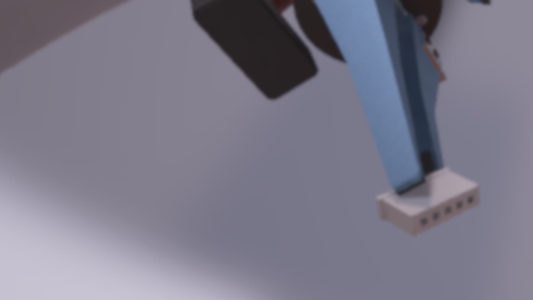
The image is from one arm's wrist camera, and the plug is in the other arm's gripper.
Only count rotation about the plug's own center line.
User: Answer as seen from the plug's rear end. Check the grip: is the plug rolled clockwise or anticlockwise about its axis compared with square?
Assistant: Anticlockwise
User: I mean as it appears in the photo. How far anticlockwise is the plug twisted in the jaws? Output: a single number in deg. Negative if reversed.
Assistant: -28.9
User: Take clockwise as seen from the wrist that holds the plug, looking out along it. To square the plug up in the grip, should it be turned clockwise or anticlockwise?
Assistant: Clockwise
